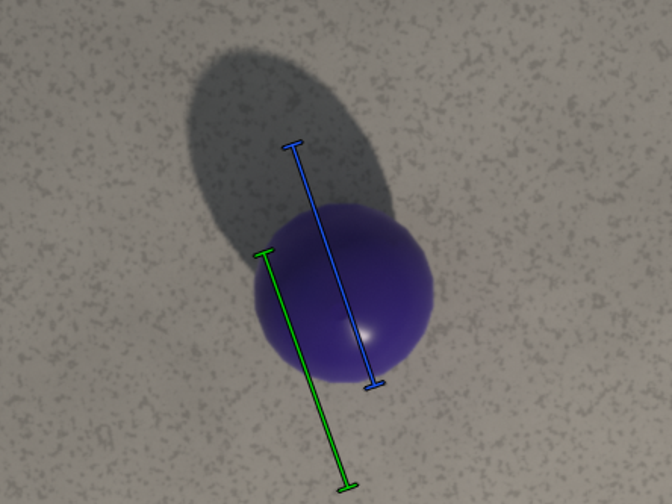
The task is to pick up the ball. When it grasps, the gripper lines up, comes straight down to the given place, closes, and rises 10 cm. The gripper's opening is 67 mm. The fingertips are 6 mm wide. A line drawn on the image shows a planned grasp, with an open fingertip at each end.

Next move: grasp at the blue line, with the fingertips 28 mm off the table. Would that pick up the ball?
Yes.
